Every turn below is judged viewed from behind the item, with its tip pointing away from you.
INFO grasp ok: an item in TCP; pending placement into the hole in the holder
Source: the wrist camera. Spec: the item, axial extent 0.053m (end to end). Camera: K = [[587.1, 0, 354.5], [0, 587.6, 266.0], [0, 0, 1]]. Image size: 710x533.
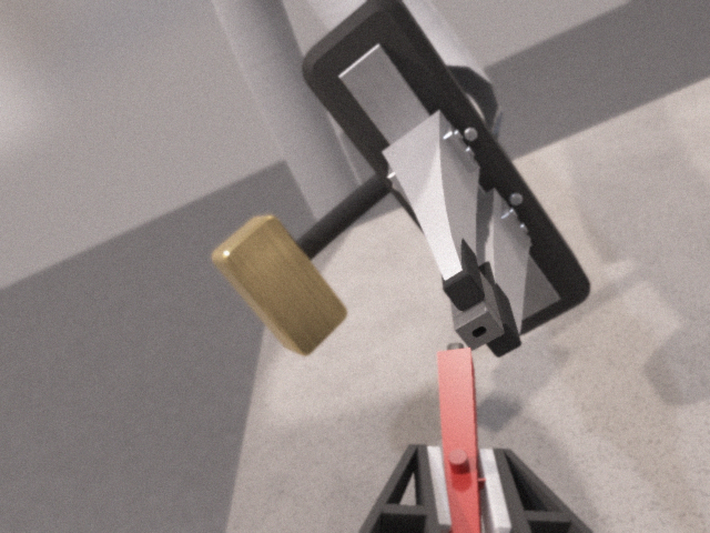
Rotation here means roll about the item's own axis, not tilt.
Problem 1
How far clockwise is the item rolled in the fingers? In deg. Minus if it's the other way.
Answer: -17
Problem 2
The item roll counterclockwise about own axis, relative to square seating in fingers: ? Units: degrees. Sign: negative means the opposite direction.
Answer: +17
